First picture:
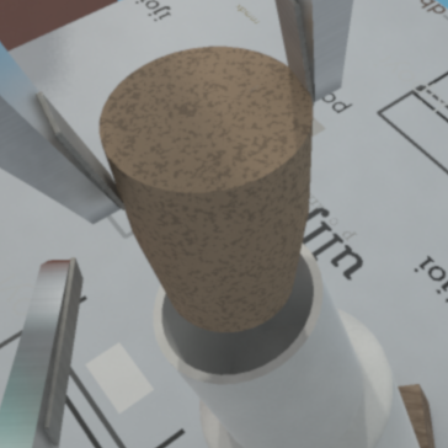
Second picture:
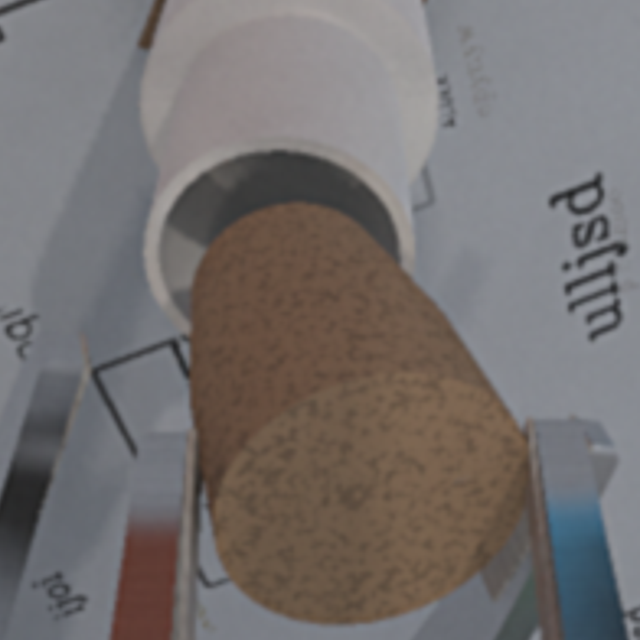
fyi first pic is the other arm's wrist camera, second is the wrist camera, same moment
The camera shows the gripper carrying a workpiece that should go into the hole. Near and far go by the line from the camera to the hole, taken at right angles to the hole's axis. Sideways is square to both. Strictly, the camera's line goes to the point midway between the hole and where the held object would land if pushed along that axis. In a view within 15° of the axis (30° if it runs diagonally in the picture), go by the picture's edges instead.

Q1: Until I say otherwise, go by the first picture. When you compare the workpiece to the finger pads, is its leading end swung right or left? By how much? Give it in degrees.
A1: 13° left
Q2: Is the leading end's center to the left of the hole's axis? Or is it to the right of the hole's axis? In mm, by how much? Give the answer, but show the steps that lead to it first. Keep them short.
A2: Leading end at [230, 277], hole at [236, 299]
Gap along the axis ≈ 7.9 mm
Pushed straight in, it lands at [242, 296]
Its miss has a component of 6.5 px right
Scale that way ≈ 4.92 px/mm
Offset = 6.5 / 4.92 = 1.3 mm
=> 1.3 mm right
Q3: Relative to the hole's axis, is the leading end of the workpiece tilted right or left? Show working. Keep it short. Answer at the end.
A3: Leading end at [230, 277]
30 mm back along its center line: [215, 173]
If it were straight, that would be at [177, 189]
The difference has a component of 40.4 px right
At about 5.9 px/mm, that's 40.4 / 5.9 = 6.8 mm
Its tail end leans asin(6.8 / 30) = 13° that way, so its leading end points left
=> Left
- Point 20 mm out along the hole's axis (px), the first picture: [204, 248]
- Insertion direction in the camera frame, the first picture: [0.26, 0.61, 0.74]
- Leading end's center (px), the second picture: [287, 290]
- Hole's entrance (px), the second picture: [279, 258]
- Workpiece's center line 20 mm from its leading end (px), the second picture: [322, 377]
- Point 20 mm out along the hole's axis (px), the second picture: [274, 342]
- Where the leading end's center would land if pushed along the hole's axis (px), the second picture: [289, 259]
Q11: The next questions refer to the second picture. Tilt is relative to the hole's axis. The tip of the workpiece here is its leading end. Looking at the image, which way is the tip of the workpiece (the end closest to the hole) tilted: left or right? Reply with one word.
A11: left
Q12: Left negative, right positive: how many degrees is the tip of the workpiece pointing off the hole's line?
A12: -13°
